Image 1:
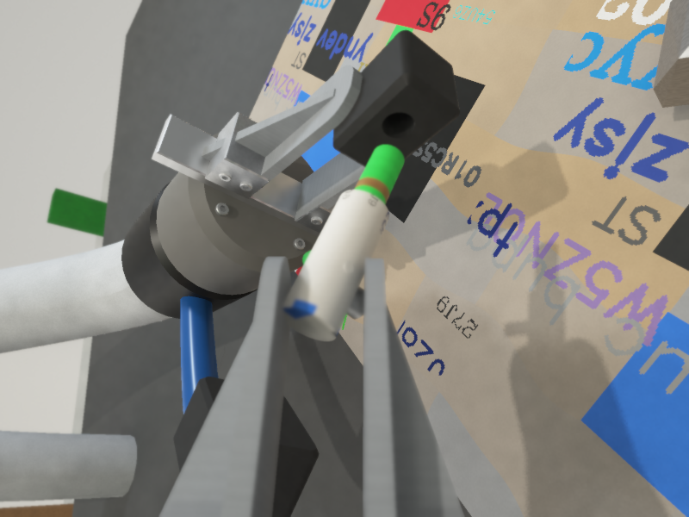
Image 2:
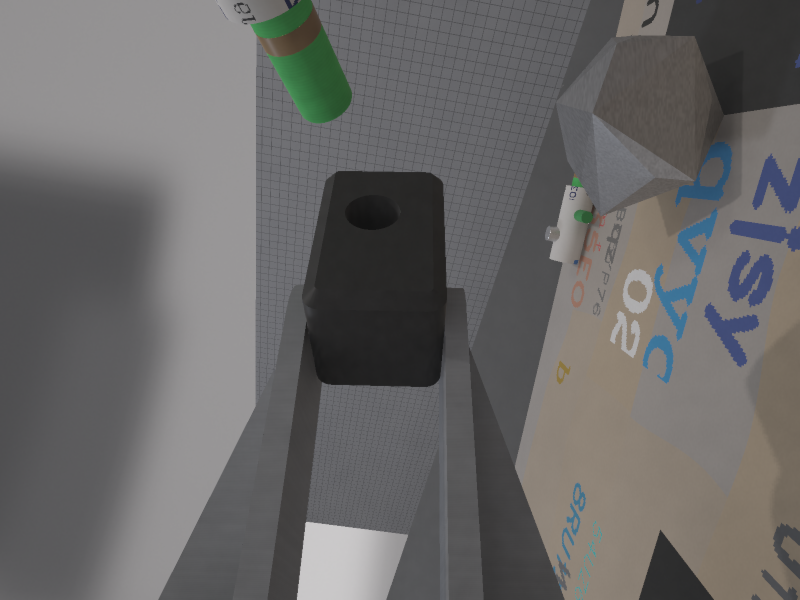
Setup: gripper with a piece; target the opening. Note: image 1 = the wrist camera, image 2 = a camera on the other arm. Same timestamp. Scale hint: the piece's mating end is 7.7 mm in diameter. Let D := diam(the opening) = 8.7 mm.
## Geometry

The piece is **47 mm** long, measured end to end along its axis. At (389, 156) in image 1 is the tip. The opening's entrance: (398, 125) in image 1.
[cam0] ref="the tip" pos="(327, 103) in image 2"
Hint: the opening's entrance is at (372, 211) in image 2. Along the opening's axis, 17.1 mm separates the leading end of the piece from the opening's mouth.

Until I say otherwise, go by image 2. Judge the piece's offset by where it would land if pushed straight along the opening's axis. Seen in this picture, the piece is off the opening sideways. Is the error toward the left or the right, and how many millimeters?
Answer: Toward the left, 5.5 mm
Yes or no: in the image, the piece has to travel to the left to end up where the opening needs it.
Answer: No
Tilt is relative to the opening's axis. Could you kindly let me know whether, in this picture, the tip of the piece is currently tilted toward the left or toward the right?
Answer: The tip is tilted toward the right.
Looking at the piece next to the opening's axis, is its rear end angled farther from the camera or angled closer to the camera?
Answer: closer
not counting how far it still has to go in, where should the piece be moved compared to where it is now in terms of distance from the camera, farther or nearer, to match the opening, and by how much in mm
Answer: nearer, 2.9 mm
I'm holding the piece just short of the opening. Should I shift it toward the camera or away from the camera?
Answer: I should shift it toward the camera.
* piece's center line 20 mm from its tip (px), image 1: (359, 219)
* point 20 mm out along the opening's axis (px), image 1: (401, 181)
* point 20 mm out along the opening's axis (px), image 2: (366, 91)
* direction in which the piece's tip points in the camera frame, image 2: [0.28, 0.47, 0.84]
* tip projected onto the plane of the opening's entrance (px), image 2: (337, 202)
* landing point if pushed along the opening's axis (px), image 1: (387, 109)
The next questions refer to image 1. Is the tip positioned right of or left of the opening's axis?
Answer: left
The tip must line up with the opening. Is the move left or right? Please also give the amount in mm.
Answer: 2.6 mm right
